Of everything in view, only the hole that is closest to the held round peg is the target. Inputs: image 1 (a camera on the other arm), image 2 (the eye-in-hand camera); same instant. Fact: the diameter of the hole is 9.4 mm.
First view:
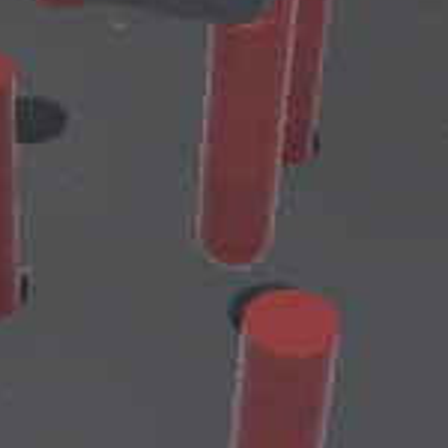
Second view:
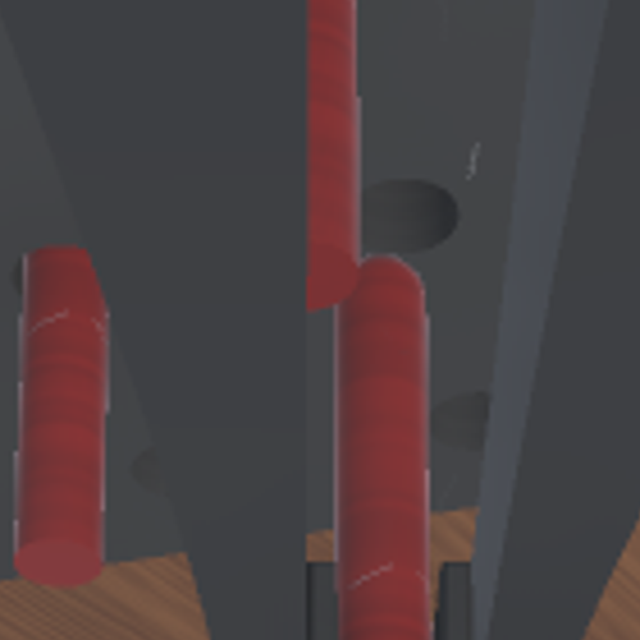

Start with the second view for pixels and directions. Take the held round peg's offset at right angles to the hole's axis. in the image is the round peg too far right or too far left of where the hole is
too far left
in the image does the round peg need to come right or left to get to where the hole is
right
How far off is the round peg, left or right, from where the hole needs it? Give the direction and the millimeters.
2 mm left
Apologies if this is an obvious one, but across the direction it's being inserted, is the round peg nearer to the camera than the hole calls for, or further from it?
nearer
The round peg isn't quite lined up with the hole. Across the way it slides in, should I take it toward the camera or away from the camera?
away
